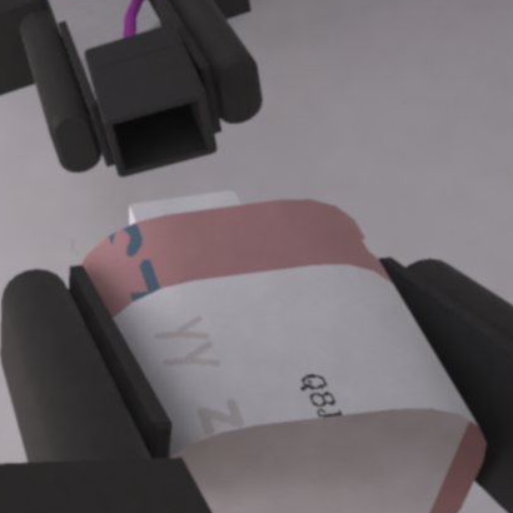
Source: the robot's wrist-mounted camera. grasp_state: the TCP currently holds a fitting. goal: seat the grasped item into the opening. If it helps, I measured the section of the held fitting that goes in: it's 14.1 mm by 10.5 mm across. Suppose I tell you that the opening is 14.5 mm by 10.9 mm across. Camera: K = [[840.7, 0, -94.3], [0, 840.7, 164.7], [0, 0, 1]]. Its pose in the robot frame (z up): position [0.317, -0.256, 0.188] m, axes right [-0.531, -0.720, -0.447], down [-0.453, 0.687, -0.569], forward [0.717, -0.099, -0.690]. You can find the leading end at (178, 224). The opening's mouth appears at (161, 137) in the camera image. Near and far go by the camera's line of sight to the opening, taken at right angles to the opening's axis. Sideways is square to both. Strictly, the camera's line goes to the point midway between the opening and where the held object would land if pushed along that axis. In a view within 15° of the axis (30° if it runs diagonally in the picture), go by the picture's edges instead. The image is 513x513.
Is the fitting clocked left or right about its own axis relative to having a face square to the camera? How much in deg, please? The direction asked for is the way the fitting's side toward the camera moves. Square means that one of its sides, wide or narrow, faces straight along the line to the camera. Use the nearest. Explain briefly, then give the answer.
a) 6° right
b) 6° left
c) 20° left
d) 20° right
Across its leading end, its midline runs from (130, 230) to (226, 217)
Square to the camera, that would run from (132, 241) to (225, 206)
So it's rolled about 20° right
Answer: d
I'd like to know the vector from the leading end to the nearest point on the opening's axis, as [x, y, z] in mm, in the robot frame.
[-2.2, -0.2, -8.8]
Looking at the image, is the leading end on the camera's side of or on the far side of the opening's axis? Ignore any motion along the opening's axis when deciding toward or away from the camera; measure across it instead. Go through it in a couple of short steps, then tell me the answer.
Leading end at (178, 224), opening at (161, 137)
Gap along the axis ≈ 30.4 mm
Pushed straight in, it lands at (137, 101)
Its miss has a component of 41.2 px towards the camera
Scale that way ≈ 4.6 px/mm
Offset = 41.2 / 4.6 = 9.0 mm
Answer: Camera's side
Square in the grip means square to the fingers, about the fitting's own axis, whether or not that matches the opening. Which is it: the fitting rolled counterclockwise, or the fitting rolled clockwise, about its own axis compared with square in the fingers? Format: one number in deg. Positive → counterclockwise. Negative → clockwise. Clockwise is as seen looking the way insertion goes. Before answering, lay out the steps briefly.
Across its leading end, its midline runs from (130, 230) to (226, 217)
Square in the fingers, that would run from (131, 225) to (225, 223)
So it's rolled about 8° counterclockwise
Answer: +8
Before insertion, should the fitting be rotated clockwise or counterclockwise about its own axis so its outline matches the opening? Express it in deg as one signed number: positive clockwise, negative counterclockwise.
-13
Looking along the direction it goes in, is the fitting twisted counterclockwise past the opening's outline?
No.
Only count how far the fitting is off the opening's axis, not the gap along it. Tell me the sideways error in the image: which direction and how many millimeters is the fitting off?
Left, 1.7 mm
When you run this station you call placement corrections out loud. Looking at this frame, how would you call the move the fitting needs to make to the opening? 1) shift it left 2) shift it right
2
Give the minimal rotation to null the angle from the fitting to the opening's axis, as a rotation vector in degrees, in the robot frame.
[0, 1, -4]
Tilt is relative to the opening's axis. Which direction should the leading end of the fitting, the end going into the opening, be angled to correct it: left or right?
right
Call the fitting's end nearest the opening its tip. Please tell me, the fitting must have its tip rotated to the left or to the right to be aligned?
To the right.
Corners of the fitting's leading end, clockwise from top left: (131, 203), (229, 190), (223, 243), (129, 255)
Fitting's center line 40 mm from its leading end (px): (292, 481)
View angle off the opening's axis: 39°
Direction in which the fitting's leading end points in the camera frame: [-0.04, -0.61, 0.79]
